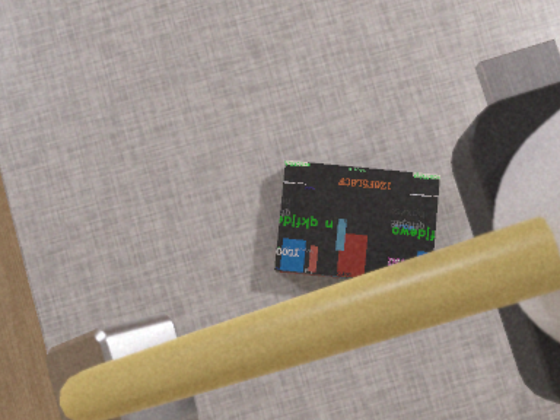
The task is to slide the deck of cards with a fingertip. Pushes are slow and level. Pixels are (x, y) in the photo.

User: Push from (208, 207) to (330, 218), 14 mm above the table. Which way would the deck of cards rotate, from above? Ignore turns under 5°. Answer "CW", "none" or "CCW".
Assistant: none
